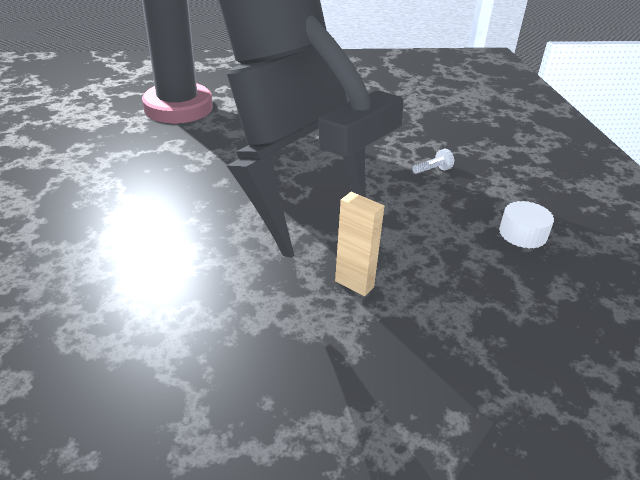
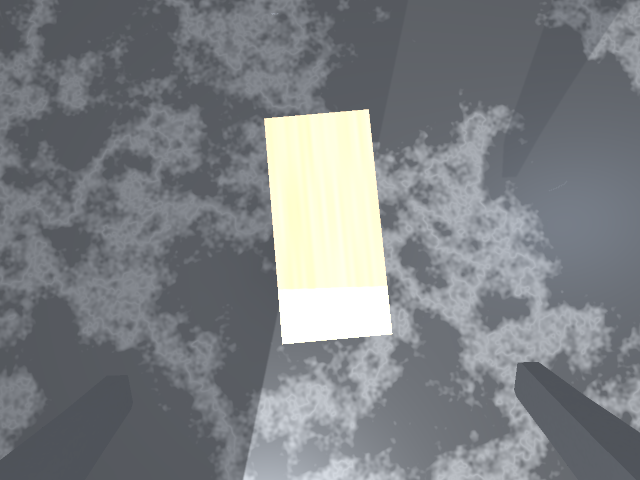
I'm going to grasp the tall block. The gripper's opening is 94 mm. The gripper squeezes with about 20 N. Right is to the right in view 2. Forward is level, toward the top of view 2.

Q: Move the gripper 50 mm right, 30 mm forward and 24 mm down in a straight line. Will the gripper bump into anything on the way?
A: Yes
